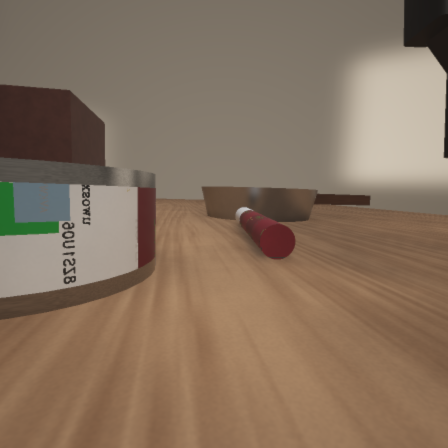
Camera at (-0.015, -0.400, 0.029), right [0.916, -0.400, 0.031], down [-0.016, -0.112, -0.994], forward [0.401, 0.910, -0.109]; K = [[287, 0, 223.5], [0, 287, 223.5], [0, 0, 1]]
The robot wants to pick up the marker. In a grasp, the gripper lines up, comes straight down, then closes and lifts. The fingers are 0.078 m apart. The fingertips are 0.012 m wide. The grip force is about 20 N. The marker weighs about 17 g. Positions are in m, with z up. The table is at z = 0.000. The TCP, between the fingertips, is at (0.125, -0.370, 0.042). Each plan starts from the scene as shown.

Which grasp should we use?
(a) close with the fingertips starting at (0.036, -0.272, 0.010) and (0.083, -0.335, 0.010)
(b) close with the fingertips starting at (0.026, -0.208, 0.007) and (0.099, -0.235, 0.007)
(b)

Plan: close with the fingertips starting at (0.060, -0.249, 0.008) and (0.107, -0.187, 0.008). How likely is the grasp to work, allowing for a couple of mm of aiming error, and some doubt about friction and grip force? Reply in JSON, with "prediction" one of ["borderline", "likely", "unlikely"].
{"prediction": "unlikely"}

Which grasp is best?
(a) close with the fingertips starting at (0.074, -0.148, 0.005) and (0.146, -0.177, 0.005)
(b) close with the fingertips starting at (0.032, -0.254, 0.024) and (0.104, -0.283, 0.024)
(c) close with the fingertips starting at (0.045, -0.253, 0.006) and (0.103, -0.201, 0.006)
(a)

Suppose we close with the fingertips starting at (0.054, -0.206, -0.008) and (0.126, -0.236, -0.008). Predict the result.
A finger hits the table on the way in.
